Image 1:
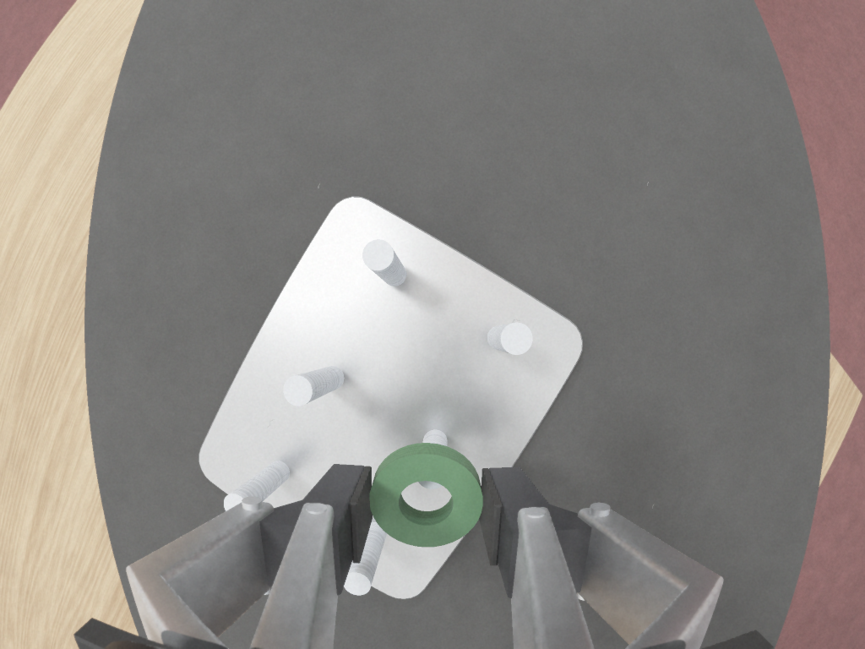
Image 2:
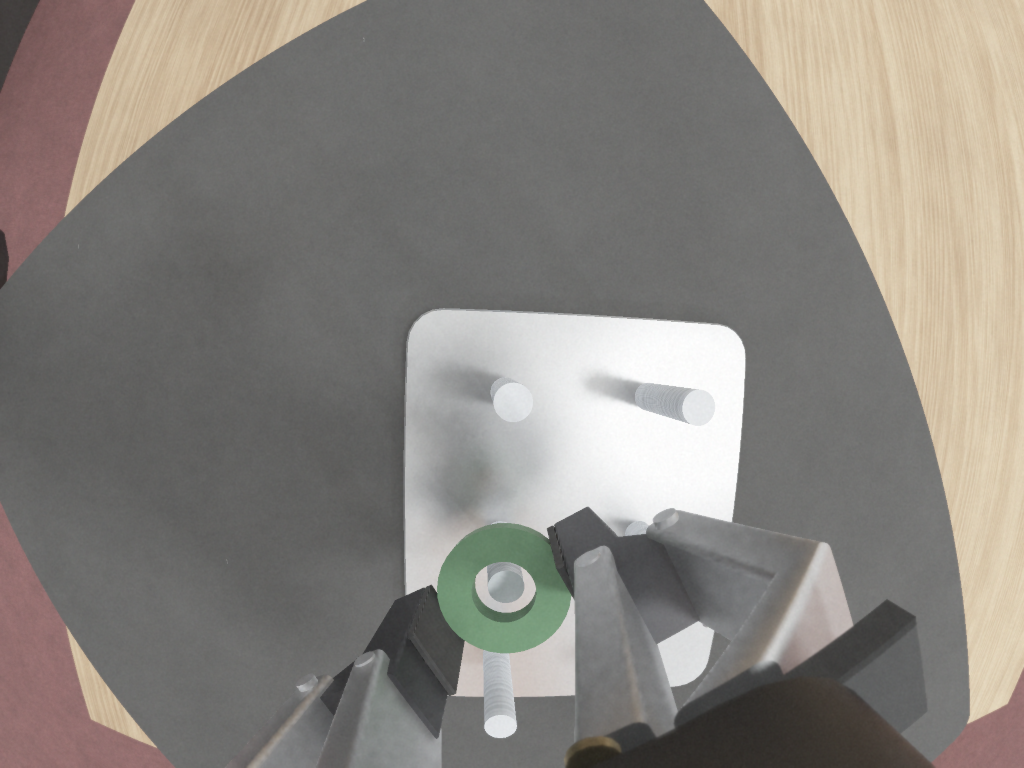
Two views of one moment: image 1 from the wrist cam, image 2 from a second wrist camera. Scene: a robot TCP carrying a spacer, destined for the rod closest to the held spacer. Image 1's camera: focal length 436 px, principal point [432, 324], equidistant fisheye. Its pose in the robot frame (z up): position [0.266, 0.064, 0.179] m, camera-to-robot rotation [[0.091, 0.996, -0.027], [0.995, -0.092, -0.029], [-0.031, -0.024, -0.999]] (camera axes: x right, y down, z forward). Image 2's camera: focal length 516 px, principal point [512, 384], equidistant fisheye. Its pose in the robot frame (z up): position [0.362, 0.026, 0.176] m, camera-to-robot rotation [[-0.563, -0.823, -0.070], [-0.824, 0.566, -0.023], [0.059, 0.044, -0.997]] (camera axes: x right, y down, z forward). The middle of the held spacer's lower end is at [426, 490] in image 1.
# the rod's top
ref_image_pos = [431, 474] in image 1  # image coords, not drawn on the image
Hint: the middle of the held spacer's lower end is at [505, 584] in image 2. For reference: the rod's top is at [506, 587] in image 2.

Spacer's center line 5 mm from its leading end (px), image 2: [504, 589]
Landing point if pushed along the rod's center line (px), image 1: [427, 484]
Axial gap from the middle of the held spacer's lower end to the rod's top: 5.6 mm
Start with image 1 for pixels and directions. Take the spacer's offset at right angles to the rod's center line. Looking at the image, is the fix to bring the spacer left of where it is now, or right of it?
The fix is to bring it right.
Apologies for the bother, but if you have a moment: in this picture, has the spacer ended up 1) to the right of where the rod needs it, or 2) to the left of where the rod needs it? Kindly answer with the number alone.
2
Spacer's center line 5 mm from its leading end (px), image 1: [426, 498]
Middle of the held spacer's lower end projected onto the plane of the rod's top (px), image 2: [504, 575]
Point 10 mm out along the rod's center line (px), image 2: [508, 603]
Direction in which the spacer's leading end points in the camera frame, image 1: [0.02, -0.17, 0.99]
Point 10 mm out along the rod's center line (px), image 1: [430, 485]
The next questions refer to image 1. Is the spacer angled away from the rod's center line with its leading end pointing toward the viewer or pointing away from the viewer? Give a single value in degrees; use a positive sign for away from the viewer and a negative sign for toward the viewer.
-11
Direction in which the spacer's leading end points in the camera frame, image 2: [0.05, 0.12, 0.99]
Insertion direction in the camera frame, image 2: [-0.06, -0.04, 1.00]
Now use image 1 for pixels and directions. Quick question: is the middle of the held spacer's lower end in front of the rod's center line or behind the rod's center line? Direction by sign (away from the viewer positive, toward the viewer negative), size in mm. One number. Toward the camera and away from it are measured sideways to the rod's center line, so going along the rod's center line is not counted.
+3.3
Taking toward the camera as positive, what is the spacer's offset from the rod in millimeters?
-3.3 mm
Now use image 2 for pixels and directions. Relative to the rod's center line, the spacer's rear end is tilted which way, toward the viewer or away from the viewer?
Toward
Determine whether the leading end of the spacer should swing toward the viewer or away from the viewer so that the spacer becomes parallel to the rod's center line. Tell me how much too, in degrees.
Toward, 10 degrees
